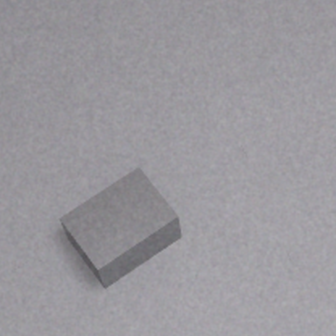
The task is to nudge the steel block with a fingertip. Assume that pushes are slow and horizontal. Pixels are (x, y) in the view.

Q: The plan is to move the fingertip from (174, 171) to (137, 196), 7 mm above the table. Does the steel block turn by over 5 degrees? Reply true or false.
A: true
